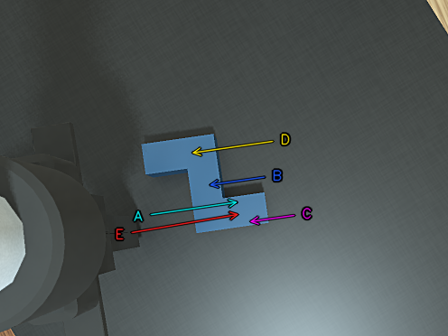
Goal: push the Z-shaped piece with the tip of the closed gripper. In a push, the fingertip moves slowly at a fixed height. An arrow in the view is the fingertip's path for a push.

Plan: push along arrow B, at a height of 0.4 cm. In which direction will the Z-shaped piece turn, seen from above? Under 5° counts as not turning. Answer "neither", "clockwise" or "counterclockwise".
neither
